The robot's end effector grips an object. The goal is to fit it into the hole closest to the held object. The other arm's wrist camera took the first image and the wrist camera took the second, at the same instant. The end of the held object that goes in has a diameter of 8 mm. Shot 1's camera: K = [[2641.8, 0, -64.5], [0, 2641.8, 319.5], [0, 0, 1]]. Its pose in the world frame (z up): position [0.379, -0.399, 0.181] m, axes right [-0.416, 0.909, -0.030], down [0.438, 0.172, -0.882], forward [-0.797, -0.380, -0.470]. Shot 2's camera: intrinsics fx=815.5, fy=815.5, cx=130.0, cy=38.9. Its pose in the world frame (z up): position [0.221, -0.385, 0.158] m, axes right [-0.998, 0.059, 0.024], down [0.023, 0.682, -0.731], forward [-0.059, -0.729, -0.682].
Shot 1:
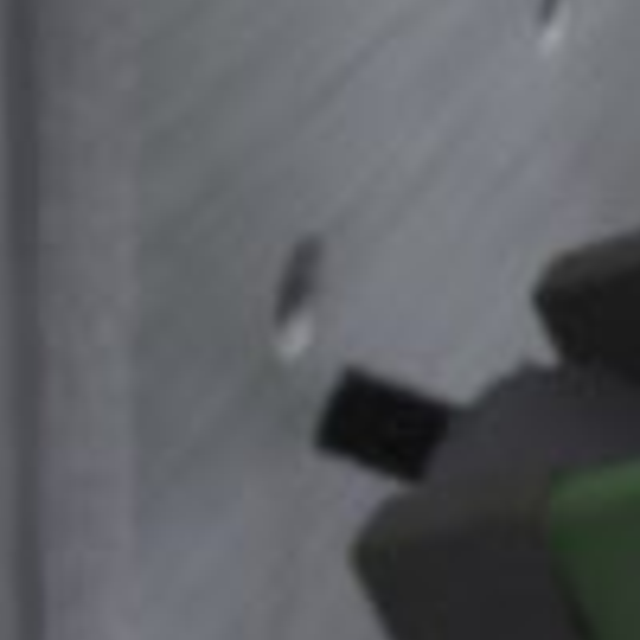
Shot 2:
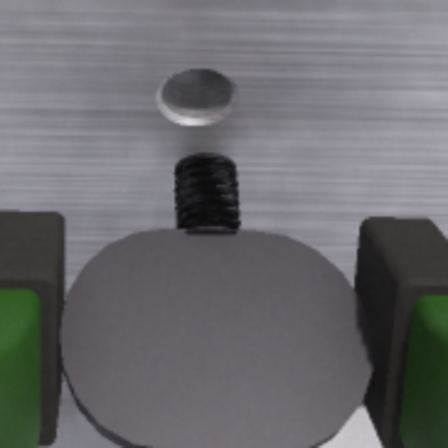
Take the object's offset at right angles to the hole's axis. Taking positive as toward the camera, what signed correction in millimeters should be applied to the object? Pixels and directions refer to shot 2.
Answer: +10.0 mm
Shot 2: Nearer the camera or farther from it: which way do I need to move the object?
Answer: Nearer the camera.
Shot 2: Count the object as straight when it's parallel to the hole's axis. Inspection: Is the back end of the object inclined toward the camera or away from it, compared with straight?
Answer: The back end is inclined 8.9° away from the camera.
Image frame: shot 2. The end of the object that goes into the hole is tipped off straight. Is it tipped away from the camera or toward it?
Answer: toward
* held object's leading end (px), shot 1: (333, 407)
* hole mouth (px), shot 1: (299, 296)
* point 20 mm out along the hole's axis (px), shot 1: (558, 350)
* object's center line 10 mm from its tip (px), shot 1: (454, 453)
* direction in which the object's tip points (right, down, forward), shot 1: [-0.87, -0.34, 0.36]
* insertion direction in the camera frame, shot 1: [-0.88, -0.20, 0.43]
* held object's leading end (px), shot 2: (205, 167)
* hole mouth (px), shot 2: (197, 98)
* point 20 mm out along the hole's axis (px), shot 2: (209, 243)
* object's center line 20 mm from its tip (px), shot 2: (213, 328)
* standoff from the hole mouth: 2.5 mm
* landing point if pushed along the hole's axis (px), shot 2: (204, 151)
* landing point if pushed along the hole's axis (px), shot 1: (302, 400)
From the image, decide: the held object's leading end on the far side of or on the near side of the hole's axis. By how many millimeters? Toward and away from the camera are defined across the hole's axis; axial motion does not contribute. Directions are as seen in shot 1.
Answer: 6.4 mm to the far side
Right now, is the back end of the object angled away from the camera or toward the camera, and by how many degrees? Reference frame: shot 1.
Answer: Away from the camera, 4.2 degrees
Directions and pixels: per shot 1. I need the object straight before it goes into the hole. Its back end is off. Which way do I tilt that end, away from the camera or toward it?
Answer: Toward the camera.
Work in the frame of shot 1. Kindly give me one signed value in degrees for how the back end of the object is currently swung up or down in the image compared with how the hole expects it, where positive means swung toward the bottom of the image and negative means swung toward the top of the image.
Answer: +7.9°
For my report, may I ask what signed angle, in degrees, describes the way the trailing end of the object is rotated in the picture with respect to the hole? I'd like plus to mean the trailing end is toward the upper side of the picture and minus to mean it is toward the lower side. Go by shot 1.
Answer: -7.9°
